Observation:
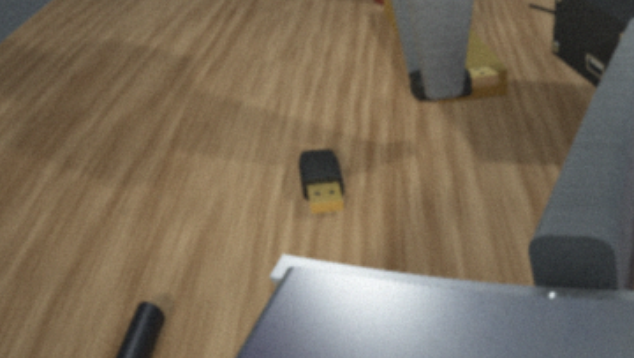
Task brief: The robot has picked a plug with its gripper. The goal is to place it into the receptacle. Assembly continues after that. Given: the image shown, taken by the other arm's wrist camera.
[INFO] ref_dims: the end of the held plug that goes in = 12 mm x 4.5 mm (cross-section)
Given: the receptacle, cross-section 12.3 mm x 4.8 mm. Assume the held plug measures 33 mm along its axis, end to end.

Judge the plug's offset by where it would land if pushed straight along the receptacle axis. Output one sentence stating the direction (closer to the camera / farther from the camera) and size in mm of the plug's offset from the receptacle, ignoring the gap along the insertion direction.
The plug is 4.3 mm farther from the camera.
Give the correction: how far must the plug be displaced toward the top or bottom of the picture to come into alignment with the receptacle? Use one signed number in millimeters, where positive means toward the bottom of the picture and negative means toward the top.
+3.0 mm
